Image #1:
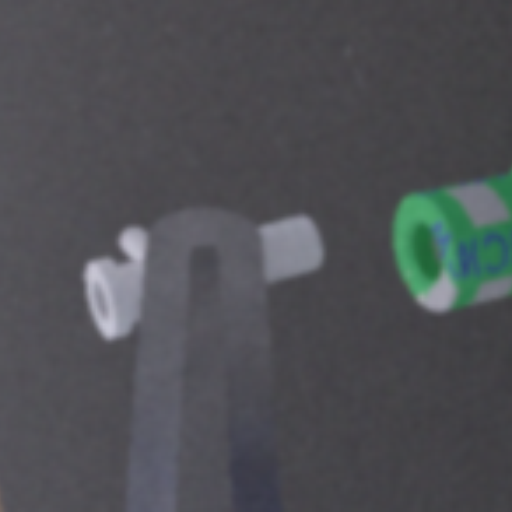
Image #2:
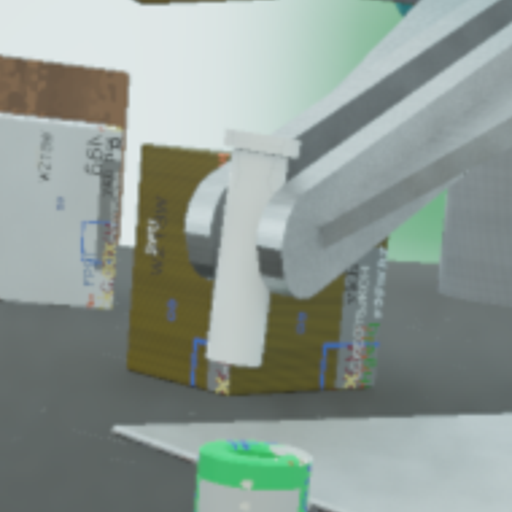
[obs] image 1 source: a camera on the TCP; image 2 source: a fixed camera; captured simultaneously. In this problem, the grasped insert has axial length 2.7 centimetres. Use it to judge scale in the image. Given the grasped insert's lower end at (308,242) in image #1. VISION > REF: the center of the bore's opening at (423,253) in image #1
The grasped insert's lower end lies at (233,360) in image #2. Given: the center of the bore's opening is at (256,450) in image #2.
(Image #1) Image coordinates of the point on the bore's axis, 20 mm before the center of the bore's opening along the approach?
(272,288)

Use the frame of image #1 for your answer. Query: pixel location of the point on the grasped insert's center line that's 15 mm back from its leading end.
(196,273)

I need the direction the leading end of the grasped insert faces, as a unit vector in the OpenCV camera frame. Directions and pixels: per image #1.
[0.91, -0.21, 0.35]

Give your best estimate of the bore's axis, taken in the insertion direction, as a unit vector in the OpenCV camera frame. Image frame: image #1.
[0.93, -0.16, 0.34]

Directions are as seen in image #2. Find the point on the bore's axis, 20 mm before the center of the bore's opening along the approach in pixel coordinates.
(269,292)

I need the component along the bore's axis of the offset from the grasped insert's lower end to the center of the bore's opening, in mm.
12

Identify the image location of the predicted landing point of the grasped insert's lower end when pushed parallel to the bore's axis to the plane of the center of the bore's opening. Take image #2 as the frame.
(225,457)

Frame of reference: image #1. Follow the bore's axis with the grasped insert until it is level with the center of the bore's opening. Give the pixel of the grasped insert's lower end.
(394,223)

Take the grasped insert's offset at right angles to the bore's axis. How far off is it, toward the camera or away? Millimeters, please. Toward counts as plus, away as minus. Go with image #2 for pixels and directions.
+6 mm

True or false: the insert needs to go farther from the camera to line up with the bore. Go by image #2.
True

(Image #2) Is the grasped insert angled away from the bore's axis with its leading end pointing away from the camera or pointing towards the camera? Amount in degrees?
1° towards

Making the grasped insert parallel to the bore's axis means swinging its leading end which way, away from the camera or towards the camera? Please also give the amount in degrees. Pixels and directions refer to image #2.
1° away

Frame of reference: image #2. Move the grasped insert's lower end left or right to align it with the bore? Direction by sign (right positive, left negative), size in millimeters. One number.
4

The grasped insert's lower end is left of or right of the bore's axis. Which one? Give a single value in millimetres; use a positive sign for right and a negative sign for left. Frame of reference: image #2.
-4

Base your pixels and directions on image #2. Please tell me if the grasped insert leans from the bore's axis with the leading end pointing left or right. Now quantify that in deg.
3° left

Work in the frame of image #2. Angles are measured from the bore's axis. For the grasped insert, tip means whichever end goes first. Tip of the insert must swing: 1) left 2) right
2

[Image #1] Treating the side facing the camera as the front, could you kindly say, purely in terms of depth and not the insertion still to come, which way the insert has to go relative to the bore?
Toward the front
